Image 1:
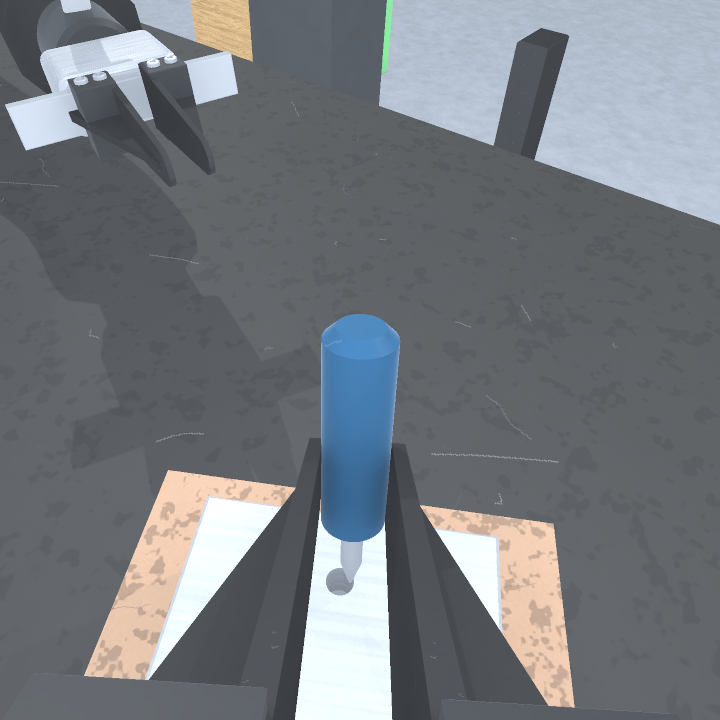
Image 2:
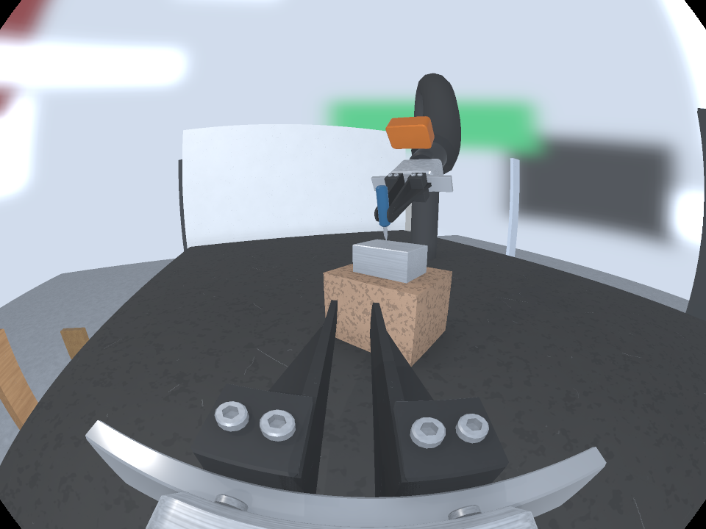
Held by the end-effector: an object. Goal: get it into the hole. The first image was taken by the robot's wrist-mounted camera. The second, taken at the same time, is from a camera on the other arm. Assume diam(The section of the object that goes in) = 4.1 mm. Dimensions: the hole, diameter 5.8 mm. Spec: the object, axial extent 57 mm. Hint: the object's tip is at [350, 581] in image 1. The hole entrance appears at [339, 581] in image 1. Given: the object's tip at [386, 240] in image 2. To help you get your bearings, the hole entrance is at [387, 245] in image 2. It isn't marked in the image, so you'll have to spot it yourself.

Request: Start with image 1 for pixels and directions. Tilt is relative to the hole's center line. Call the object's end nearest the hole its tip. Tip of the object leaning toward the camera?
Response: Yes
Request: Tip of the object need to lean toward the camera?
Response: No
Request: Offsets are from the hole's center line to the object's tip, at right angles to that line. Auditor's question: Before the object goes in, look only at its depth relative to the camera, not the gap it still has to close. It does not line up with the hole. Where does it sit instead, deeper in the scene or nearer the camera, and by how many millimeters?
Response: Nearer the camera, 2.0 mm
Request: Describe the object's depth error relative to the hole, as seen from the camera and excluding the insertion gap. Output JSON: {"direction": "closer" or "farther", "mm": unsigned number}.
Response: {"direction": "closer", "mm": 2.0}
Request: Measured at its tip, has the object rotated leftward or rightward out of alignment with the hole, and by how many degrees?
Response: Rightward, 2°
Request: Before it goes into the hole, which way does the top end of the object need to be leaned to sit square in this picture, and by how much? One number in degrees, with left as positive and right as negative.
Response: -2°
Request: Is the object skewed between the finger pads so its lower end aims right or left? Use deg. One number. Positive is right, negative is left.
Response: 1
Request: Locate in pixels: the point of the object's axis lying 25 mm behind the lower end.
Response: [354, 489]
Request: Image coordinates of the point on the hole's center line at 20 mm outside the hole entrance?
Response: [343, 534]
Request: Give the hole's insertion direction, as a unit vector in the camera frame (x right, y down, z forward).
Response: [-0.04, 0.69, 0.72]
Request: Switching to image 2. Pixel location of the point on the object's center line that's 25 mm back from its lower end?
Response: [384, 217]
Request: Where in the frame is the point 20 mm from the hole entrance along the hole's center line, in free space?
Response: [387, 226]
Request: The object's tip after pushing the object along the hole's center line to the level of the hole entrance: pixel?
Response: [386, 245]
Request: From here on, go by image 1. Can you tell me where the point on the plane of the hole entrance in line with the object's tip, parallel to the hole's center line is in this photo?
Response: [349, 592]
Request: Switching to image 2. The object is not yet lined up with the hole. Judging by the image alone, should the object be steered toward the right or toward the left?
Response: Toward the right
